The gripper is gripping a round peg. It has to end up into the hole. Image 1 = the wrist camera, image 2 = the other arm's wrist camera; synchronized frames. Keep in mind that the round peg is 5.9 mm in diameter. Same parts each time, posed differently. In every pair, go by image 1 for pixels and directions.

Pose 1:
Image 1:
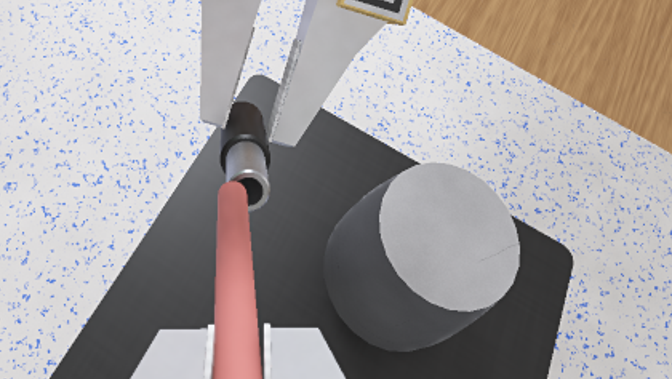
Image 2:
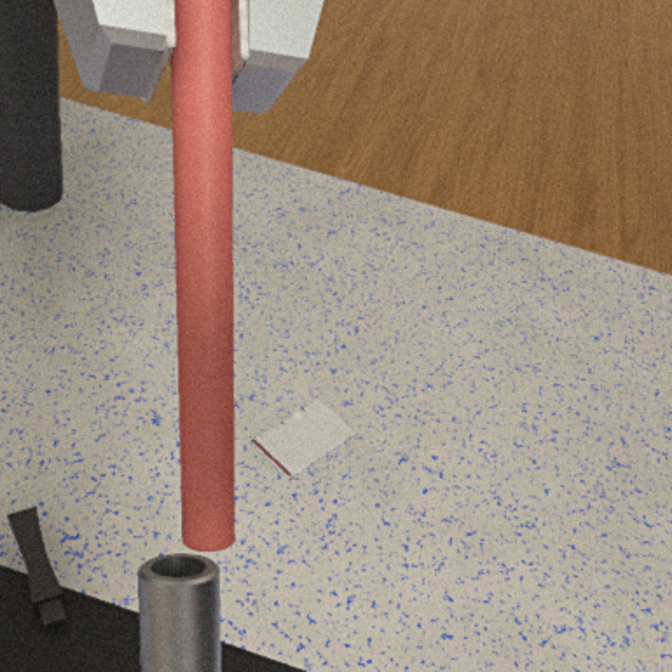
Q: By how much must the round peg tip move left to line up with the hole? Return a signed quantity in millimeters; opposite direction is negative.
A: -3.3

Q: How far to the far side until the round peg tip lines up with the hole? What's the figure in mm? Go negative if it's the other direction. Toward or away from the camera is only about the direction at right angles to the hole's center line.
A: 0.7
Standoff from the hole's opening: 2.4 mm

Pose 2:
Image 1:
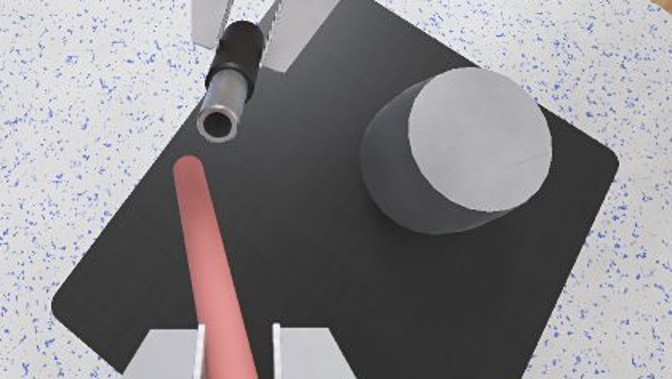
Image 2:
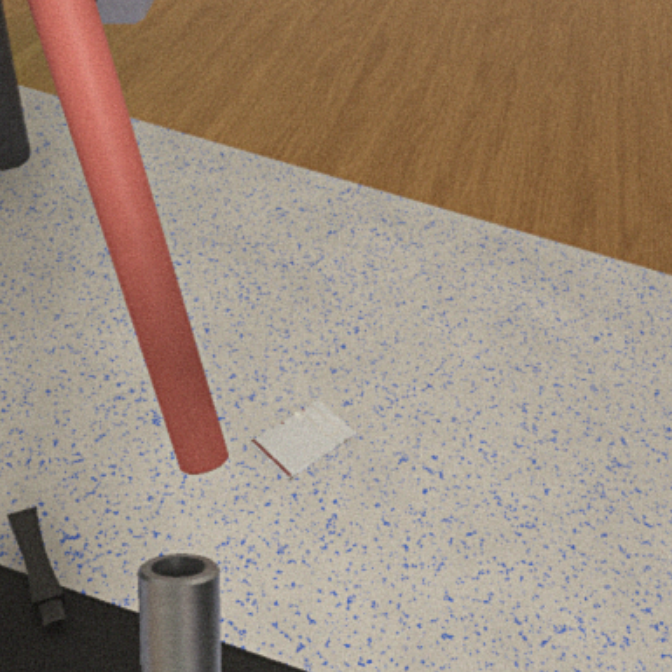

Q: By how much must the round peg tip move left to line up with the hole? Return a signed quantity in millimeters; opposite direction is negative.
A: -3.1

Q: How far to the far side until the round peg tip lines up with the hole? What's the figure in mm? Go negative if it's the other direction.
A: -5.3
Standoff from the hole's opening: 10.3 mm

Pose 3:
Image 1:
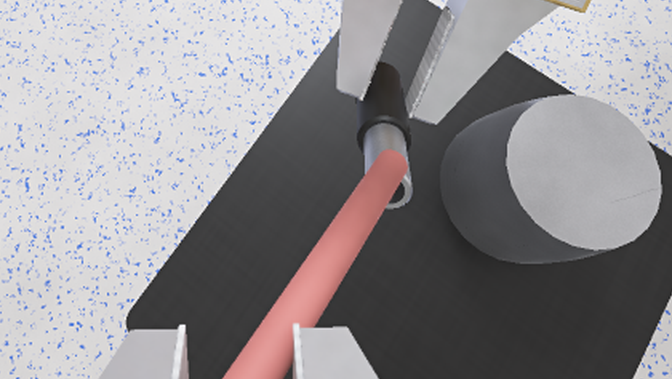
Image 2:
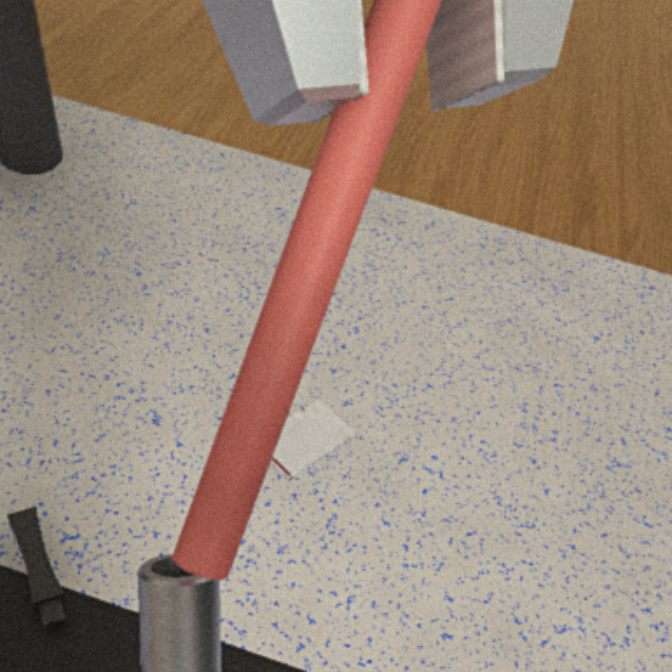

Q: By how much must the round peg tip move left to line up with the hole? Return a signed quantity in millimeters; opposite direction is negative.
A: 1.3

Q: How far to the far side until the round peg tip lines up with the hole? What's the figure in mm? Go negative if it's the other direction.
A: 8.1
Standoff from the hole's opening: 2.7 mm

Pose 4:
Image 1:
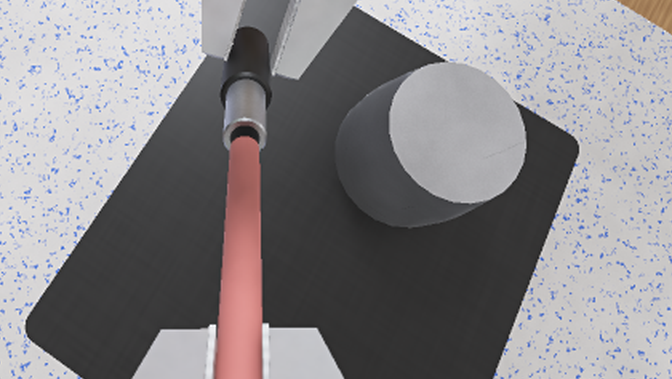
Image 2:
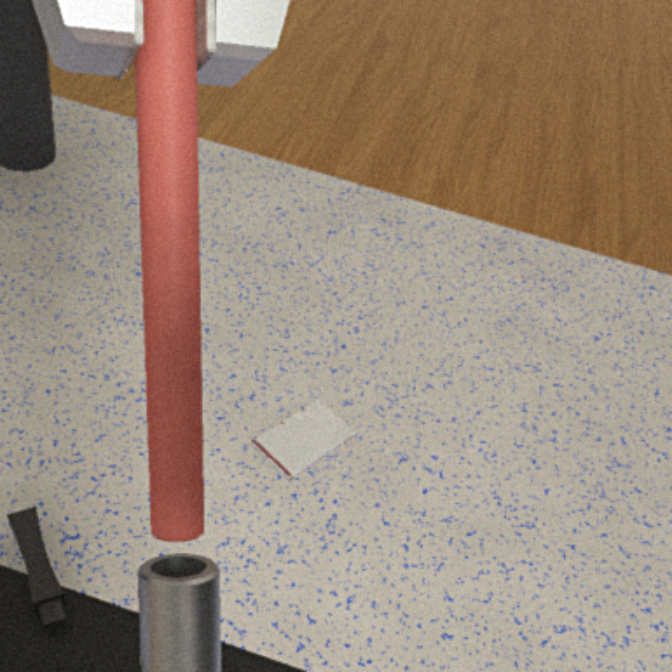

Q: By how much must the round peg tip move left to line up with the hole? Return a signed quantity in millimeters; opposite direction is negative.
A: 0.0

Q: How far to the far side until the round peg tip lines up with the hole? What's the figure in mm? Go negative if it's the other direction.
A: 0.0
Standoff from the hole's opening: 3.7 mm

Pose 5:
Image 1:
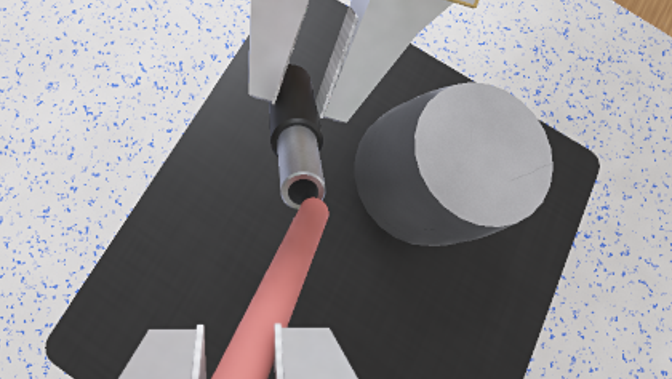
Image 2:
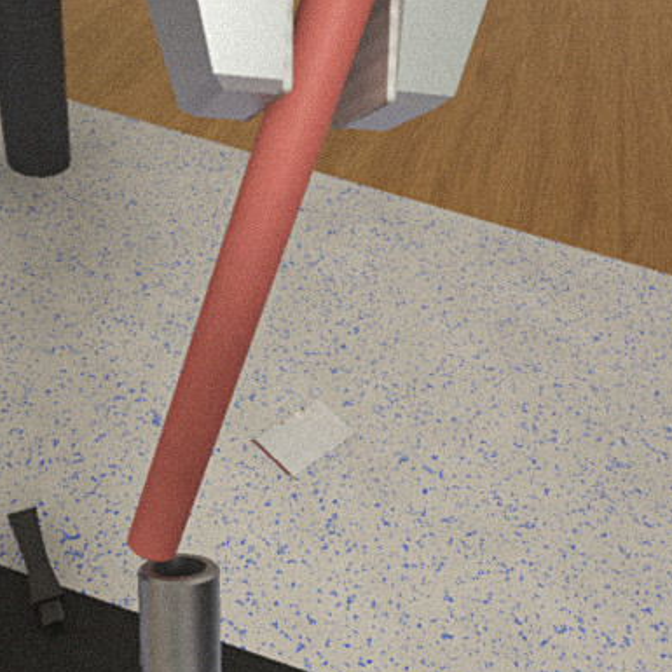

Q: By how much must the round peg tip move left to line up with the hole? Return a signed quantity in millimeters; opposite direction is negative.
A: 1.7

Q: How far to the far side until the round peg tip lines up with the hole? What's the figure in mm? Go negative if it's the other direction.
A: -4.1
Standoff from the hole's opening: 1.1 mm

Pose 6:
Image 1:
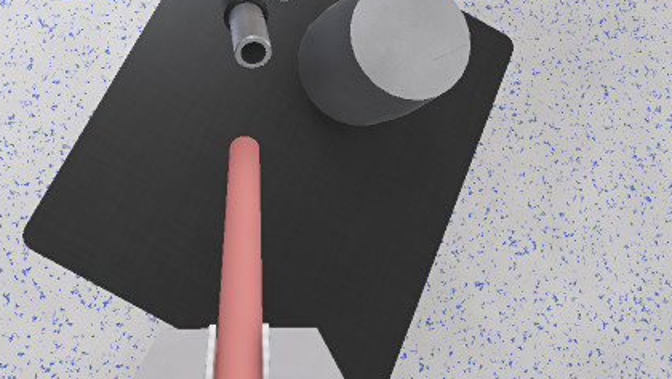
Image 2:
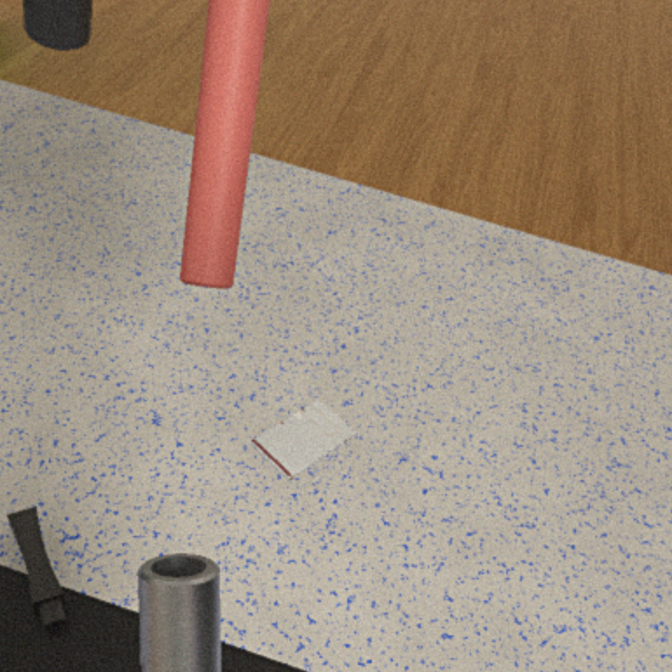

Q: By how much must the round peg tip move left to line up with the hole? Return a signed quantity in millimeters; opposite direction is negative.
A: -5.4

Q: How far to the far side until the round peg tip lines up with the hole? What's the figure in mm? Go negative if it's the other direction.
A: -3.3
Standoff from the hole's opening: 30.2 mm
